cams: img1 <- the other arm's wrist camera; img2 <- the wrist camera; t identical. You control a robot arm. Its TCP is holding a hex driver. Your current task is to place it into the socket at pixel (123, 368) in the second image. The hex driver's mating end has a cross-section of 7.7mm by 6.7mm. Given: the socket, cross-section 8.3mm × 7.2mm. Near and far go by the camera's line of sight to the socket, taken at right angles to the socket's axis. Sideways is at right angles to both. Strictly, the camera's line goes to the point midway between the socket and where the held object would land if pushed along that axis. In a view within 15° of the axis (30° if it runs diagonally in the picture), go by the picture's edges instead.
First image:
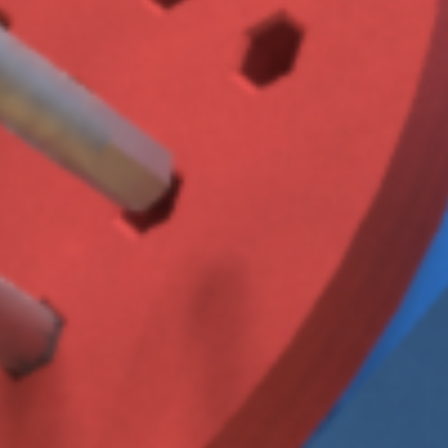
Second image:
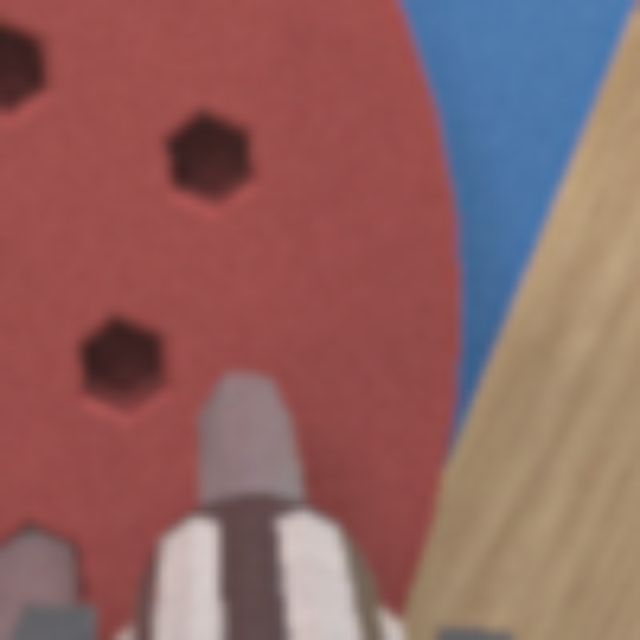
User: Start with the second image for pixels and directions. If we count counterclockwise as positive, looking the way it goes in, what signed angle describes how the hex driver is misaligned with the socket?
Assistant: 20°

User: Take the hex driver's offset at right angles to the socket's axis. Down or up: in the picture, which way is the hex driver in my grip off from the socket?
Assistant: down

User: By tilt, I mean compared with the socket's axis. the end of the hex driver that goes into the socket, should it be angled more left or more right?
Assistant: left

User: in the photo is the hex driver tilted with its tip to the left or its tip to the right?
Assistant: right

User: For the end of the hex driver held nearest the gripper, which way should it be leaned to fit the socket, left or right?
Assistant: right

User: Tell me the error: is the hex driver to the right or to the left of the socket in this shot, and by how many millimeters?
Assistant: To the right, 10.2 millimeters

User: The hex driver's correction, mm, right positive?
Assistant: -10.2 mm

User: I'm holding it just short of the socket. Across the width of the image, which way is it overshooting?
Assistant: To the right.
